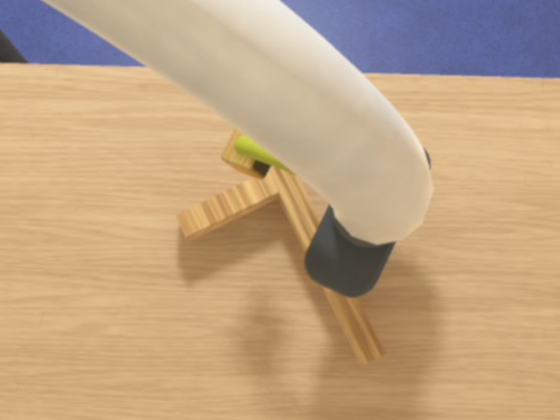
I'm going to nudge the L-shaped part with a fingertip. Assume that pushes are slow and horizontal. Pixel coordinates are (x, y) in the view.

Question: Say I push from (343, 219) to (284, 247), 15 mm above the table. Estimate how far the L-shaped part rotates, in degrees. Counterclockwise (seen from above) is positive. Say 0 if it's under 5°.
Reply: 0
